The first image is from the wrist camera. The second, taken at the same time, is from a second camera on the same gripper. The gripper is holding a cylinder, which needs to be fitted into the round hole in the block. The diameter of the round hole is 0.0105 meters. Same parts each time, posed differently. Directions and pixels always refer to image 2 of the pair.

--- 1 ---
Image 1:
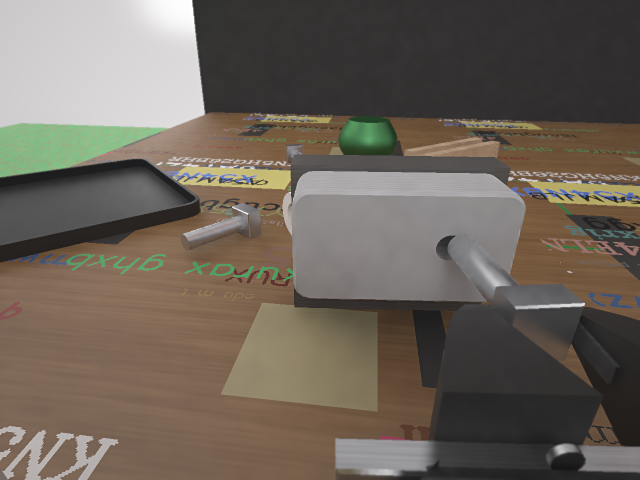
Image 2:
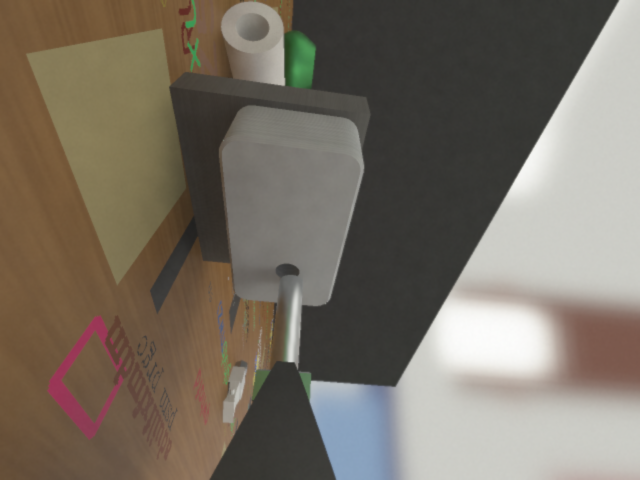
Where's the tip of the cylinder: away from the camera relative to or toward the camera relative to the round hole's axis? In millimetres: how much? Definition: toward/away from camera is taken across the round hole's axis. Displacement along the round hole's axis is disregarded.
2.7 mm away

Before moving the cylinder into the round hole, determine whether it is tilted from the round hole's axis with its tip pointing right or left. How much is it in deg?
1° left

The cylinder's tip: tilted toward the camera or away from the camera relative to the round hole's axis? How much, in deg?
6° toward

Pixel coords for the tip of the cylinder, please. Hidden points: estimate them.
(291, 281)

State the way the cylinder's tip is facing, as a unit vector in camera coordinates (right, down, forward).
[0.02, -0.77, 0.64]

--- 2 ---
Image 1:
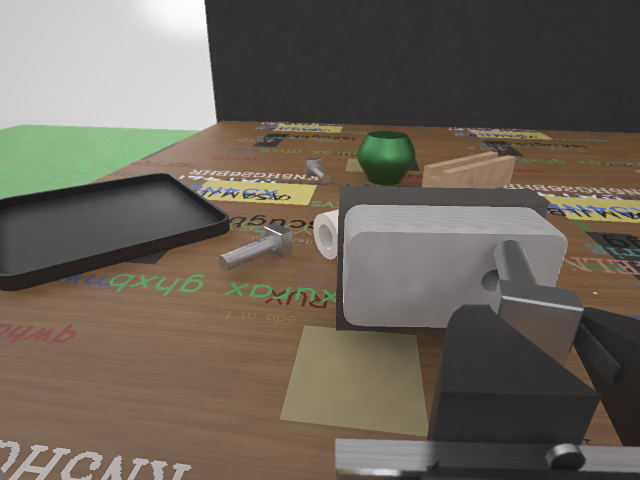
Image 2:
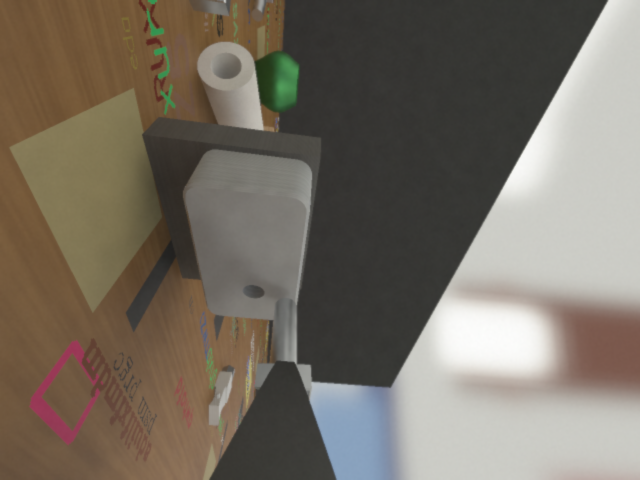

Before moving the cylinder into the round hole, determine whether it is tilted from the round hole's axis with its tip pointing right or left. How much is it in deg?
2° left

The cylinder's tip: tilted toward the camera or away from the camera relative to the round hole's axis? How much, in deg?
16° away

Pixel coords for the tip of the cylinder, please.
(285, 306)

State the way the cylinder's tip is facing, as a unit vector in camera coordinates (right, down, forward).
[-0.06, -0.48, 0.88]

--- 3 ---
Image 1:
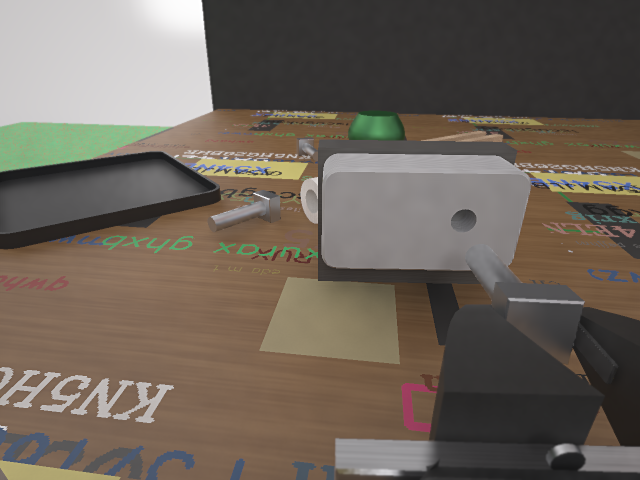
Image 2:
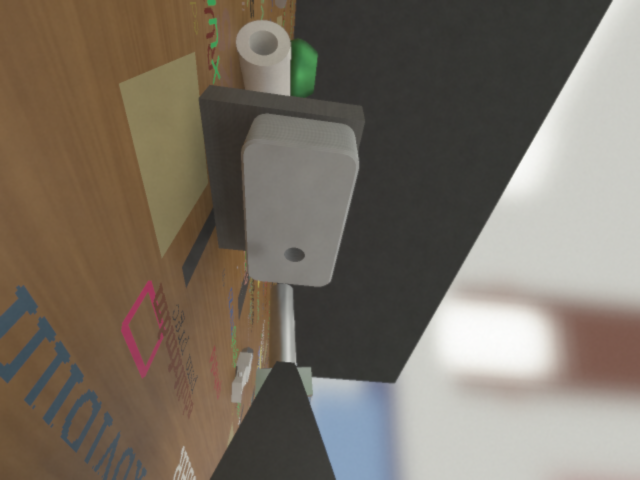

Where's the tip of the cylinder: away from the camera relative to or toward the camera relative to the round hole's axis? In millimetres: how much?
0.5 mm toward

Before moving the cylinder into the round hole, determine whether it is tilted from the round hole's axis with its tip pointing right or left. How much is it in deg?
6° left

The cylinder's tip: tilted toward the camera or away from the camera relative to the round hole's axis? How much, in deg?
3° away

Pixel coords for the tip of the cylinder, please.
(281, 290)

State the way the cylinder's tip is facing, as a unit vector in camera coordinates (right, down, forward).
[-0.09, -0.67, 0.74]
